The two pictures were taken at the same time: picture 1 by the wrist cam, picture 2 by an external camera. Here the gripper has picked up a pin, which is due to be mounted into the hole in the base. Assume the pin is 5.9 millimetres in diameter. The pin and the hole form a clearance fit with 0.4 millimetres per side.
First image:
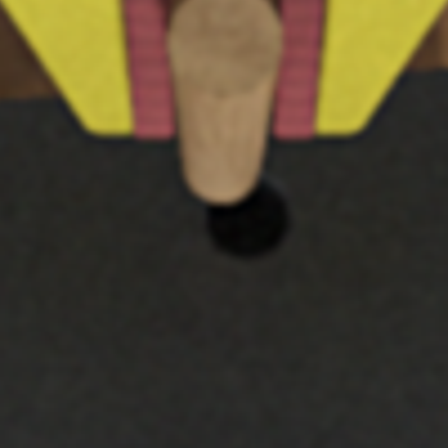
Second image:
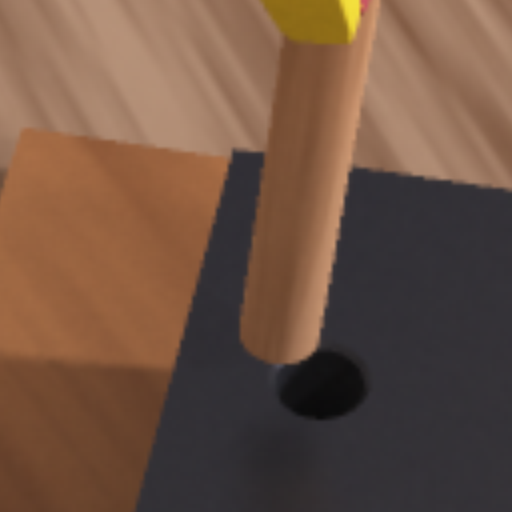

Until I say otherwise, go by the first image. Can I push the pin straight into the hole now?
Not yet. Tilt the pin's top 6° toward the top of the picture, pivoting on its lower end. Shift the pin 2.1 mm right and 2.6 mm toward the bottom of the picture. Then slide it straight in.
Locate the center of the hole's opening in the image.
[246, 214]
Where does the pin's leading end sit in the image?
[221, 163]
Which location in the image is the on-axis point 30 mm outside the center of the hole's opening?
[254, 132]
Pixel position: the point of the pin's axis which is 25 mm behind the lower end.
[222, 122]
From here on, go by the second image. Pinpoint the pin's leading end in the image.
[279, 332]
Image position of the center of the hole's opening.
[319, 380]
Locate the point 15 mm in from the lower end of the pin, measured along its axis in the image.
[300, 200]
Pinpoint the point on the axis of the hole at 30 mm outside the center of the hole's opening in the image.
[326, 104]
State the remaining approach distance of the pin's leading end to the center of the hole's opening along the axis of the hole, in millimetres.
7.2 mm
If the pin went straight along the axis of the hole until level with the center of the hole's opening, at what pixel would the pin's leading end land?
[278, 393]
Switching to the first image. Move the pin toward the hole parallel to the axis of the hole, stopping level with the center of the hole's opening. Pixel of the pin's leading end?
[220, 182]
